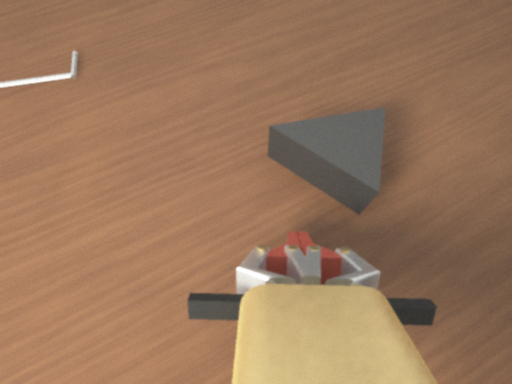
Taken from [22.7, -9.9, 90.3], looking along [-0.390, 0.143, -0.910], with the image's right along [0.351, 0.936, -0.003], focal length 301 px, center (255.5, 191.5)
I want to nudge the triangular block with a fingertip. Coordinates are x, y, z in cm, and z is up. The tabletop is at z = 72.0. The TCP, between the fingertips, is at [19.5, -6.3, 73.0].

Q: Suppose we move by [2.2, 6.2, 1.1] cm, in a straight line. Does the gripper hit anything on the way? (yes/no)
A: no

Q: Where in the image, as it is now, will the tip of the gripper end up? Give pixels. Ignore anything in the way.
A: [419, 241]
